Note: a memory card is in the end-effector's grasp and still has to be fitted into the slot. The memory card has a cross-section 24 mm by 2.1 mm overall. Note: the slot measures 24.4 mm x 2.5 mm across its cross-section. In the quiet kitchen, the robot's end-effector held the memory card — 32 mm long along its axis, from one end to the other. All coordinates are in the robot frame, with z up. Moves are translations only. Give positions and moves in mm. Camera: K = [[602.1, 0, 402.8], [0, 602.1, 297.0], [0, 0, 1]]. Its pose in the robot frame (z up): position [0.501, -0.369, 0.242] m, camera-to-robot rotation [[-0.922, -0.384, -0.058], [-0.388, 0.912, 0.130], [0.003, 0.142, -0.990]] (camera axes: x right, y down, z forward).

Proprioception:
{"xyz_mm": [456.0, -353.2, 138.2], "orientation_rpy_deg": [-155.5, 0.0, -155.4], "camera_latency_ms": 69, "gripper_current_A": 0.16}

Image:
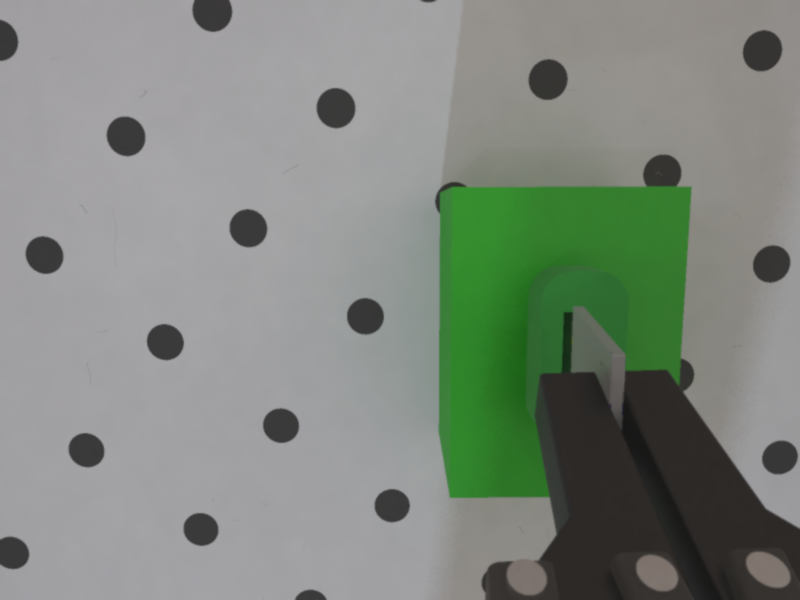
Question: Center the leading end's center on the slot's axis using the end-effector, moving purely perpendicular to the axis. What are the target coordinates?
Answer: [454.2, -350.5, 138.2]

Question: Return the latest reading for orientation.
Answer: [-155.5, 0.0, -155.4]
